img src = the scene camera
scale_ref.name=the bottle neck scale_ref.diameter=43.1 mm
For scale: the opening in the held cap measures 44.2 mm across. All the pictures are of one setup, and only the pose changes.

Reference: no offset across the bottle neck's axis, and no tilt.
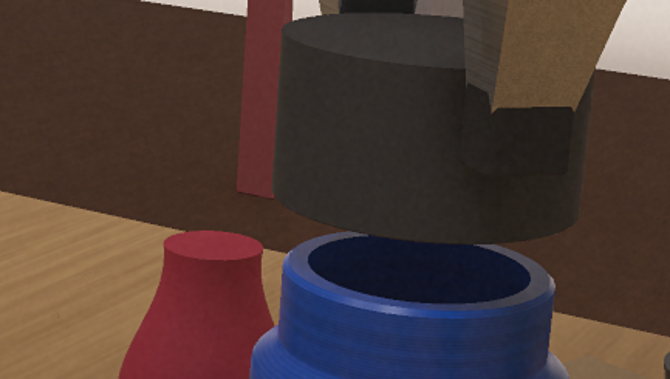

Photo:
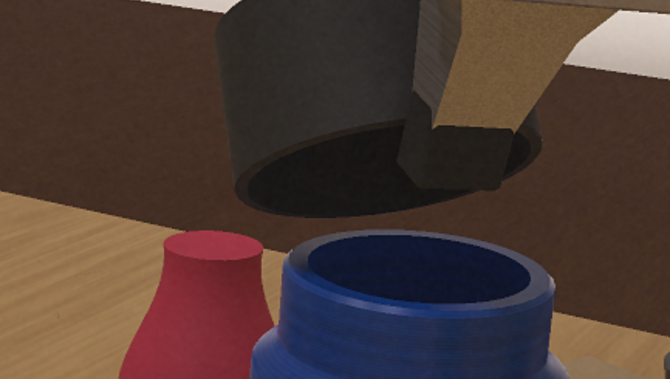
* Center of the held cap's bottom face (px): (388, 172)

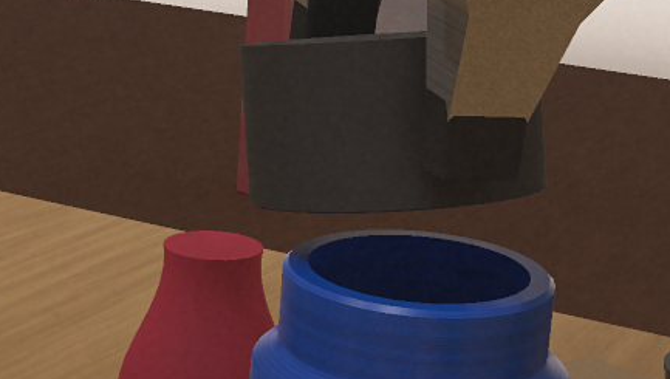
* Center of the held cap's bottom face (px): (397, 193)

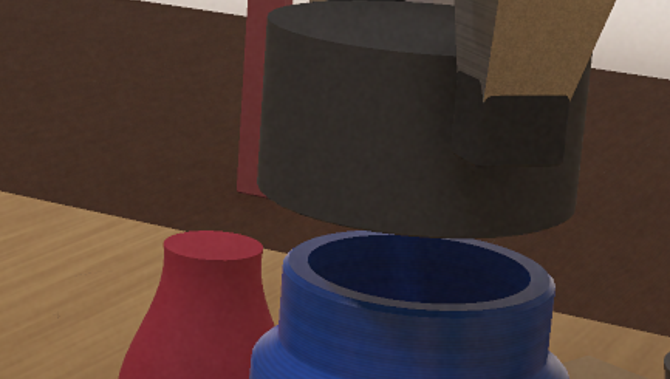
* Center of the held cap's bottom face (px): (415, 193)

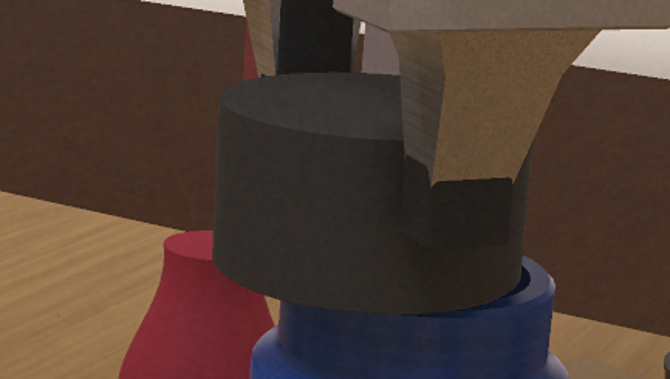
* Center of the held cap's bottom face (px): (366, 263)

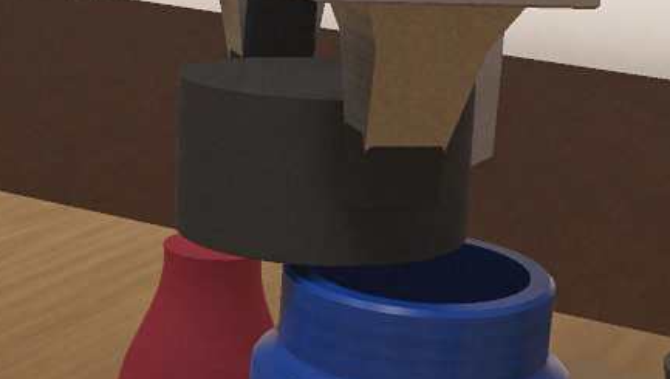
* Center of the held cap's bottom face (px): (320, 230)

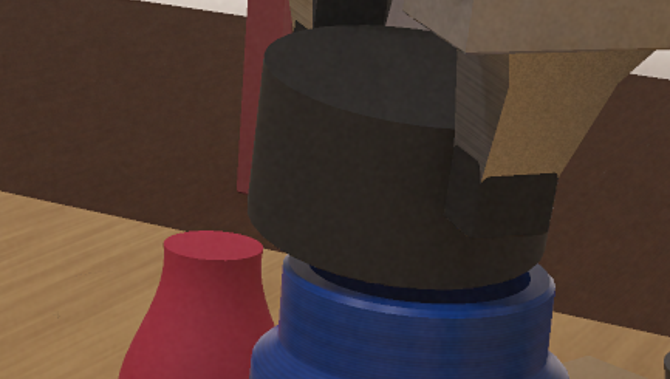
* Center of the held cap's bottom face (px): (395, 223)

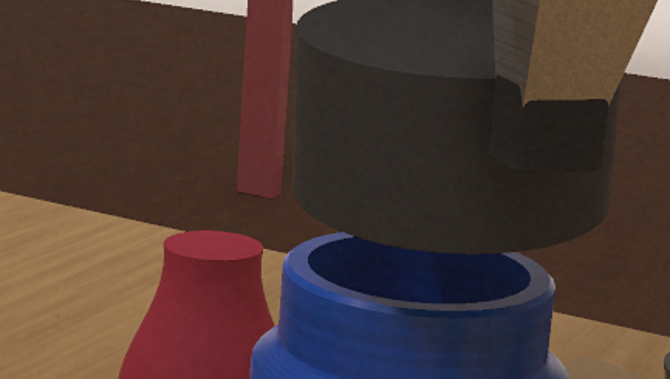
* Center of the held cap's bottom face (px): (449, 192)
